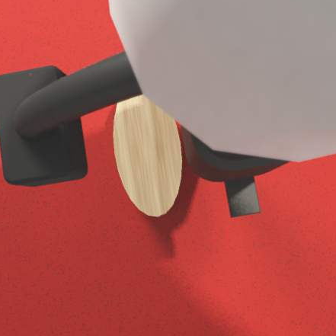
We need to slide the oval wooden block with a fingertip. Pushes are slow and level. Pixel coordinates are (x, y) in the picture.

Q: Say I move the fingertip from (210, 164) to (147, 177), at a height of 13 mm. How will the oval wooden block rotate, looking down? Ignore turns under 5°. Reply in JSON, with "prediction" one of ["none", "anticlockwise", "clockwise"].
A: {"prediction": "clockwise"}
